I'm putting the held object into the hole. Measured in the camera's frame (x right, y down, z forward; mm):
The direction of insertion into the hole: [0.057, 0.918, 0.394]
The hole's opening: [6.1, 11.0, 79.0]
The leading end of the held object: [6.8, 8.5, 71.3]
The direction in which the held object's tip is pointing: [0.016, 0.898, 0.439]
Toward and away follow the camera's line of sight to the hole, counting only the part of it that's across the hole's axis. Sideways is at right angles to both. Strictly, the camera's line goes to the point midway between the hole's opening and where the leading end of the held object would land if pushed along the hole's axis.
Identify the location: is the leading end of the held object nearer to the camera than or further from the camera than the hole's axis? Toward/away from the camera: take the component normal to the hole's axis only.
nearer

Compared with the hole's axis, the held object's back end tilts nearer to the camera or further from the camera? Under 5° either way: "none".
none

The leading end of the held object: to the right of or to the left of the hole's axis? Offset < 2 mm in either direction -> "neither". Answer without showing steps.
neither

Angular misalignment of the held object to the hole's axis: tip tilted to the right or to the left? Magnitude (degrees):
left, 3°
